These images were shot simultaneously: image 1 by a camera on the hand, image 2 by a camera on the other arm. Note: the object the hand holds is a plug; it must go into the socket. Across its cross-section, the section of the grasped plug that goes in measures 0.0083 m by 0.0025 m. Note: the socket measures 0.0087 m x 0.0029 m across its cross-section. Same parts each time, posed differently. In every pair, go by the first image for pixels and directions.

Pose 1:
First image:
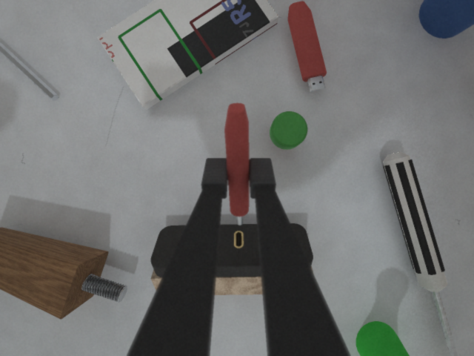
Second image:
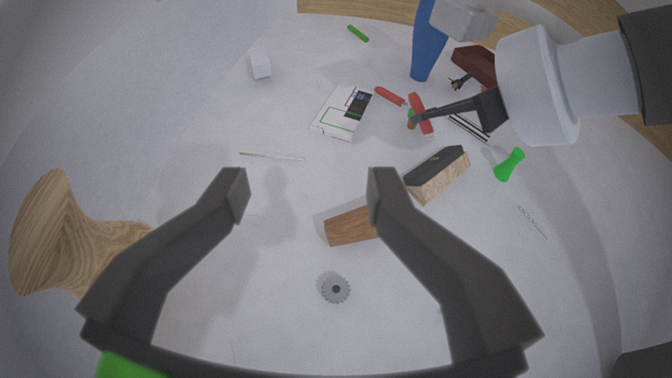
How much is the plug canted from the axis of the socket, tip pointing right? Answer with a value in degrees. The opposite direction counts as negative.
0

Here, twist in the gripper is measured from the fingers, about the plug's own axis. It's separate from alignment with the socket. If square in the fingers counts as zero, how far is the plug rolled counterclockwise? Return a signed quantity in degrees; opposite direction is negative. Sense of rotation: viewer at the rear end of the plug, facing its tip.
-4

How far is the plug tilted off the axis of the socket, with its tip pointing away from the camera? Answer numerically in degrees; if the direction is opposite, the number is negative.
0

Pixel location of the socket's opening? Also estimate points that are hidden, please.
(238, 239)

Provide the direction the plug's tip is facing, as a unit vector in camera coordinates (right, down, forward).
[0.03, 0.80, 0.60]

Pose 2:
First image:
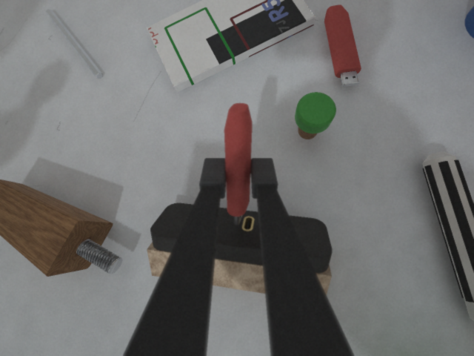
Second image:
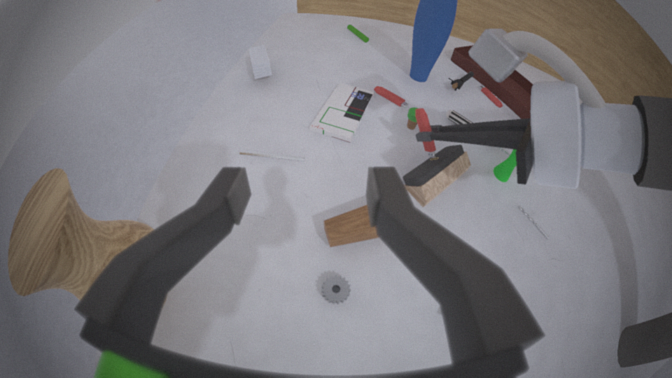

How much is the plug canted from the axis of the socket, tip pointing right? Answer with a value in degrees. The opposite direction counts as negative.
1

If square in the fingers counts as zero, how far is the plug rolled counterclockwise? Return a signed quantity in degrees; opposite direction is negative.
-16

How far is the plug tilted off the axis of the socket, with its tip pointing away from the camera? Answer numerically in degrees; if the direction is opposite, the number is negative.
10

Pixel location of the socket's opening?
(248, 223)

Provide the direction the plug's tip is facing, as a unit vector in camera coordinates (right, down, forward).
[0.00, 0.80, 0.59]
